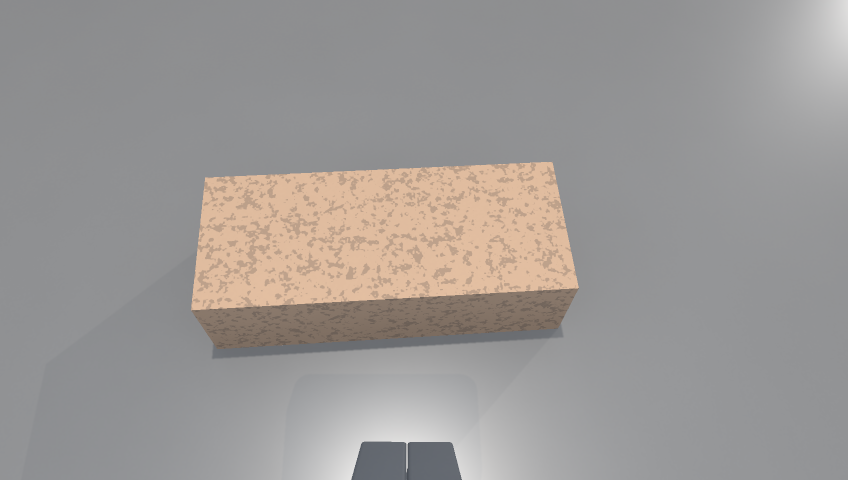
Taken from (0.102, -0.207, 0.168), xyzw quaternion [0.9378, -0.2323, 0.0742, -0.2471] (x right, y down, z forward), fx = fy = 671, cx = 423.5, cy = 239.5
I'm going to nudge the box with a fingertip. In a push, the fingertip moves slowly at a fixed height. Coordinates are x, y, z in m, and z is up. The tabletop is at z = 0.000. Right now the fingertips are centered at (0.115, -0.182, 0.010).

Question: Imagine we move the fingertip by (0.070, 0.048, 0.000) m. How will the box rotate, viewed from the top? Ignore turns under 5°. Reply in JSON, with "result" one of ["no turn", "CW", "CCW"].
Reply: {"result": "CCW"}

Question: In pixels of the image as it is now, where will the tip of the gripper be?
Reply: (548, 201)

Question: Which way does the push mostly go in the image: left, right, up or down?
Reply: up

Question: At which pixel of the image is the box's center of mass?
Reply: (385, 254)

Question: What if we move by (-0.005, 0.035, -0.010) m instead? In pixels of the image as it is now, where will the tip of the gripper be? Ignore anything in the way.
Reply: (326, 369)
